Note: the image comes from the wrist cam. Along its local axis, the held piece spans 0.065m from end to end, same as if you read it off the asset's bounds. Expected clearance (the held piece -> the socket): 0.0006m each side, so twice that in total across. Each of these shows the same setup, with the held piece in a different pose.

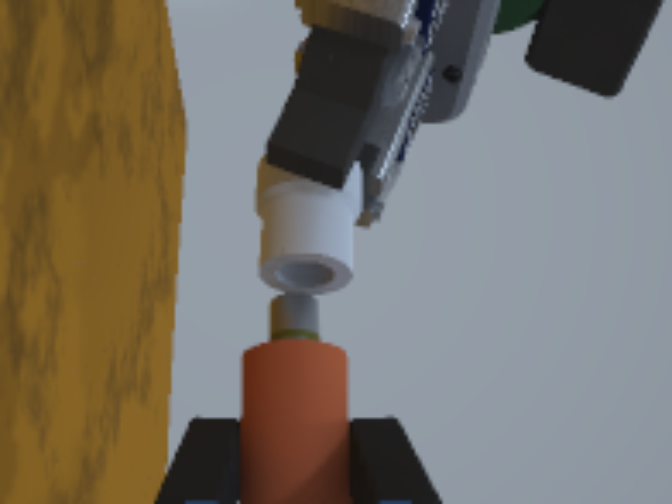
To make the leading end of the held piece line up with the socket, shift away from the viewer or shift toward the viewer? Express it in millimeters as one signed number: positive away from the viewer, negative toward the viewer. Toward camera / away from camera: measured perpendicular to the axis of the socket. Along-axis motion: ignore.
-7
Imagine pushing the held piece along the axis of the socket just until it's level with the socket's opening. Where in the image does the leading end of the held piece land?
(294, 291)

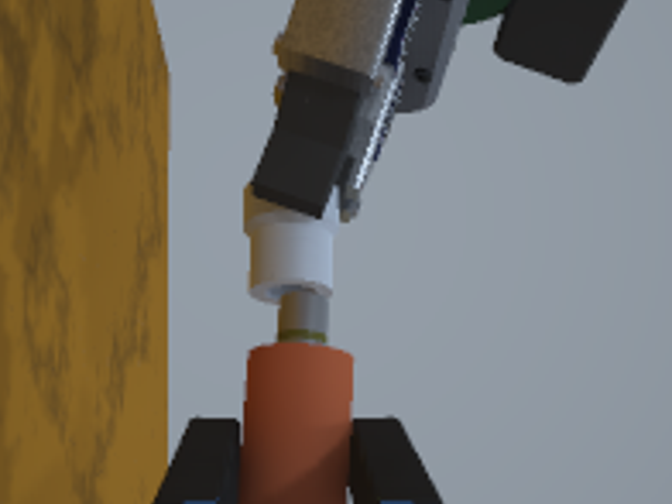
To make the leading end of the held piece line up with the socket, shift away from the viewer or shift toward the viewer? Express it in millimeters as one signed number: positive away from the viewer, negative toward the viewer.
14
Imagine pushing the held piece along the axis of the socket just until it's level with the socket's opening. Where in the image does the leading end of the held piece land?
(304, 269)
